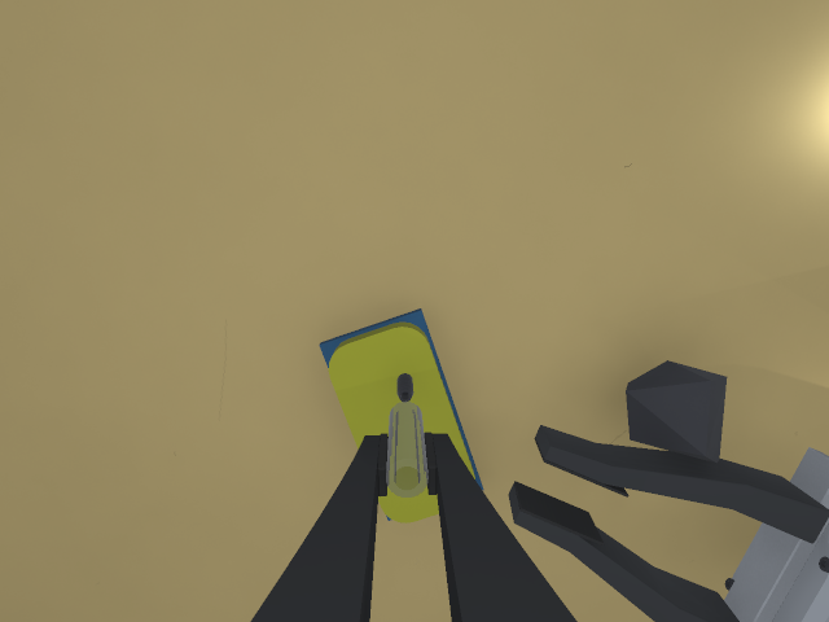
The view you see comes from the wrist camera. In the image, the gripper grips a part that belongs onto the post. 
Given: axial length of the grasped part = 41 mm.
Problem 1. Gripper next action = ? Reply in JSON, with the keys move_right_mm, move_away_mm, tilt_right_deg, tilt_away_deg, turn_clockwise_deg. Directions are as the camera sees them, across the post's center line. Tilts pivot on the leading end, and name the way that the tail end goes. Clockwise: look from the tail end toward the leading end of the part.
{"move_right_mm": 0.0, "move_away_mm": 0.0, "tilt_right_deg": 0, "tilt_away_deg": 0, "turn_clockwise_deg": 0}
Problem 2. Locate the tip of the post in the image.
(405, 395)
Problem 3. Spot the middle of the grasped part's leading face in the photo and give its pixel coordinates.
(405, 416)
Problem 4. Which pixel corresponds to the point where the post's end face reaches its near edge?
(405, 389)
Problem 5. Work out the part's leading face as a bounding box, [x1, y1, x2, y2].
[389, 401, 422, 431]
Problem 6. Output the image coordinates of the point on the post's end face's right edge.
(411, 395)
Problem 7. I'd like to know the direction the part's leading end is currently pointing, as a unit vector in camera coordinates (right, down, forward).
[-0.03, -0.19, 0.98]
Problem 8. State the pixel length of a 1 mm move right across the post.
2.6
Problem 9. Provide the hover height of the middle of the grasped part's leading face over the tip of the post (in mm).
19.7 mm
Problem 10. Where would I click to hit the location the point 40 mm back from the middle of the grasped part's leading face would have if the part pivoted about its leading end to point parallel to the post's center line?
(407, 476)
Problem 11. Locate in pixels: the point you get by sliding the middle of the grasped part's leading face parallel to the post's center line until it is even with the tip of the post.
(405, 395)
